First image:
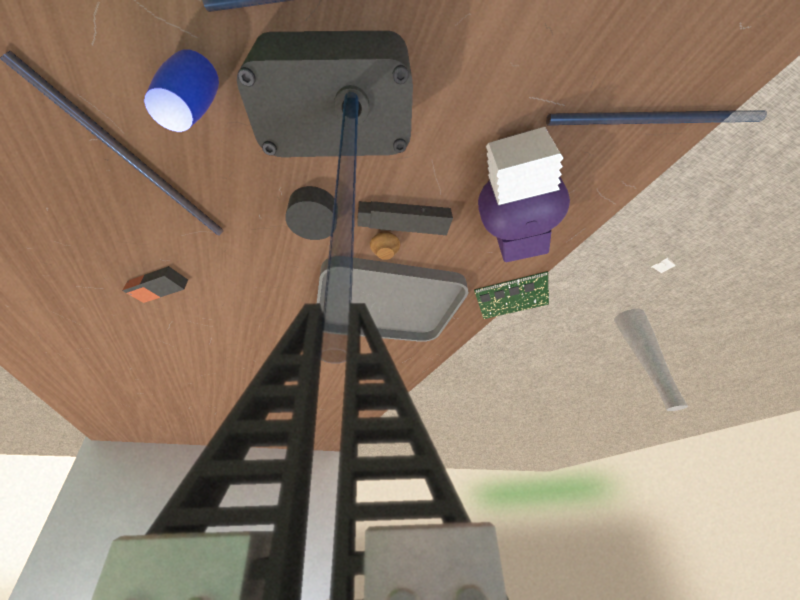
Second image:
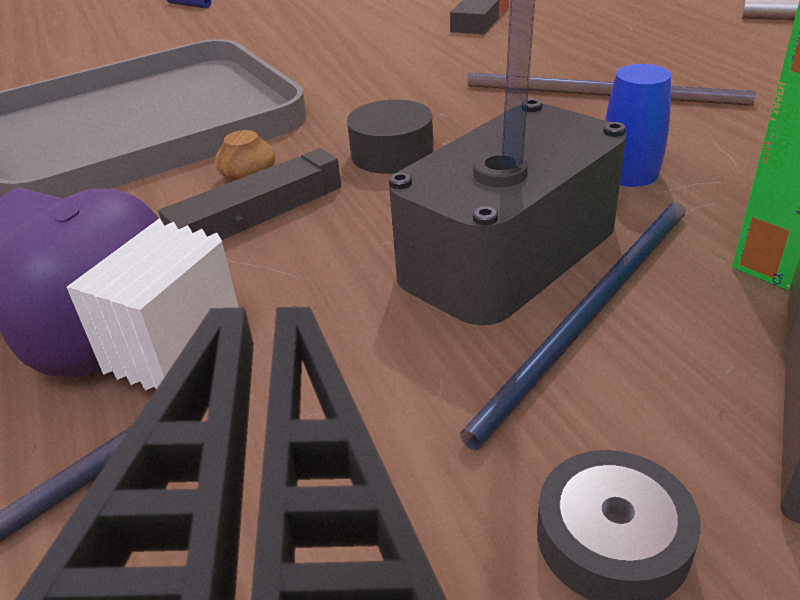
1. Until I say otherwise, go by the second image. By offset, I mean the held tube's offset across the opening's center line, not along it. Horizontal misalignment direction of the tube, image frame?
right
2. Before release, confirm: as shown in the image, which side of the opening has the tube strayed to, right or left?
Right
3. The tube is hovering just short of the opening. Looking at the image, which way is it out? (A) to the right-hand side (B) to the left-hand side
A
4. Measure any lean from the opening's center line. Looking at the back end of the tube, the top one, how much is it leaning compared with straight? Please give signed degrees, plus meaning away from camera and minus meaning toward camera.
-2°
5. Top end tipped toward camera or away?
toward
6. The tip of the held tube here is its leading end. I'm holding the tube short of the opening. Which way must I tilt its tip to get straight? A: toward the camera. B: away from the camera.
A
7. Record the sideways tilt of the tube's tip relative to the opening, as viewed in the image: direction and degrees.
Left, 2°
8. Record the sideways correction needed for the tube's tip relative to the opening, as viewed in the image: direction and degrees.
Right, 2°
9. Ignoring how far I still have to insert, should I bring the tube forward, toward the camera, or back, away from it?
I should bring it back.
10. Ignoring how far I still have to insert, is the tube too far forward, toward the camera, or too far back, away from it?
It's too far forward.
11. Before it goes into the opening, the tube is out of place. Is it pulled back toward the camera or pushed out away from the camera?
Pulled back
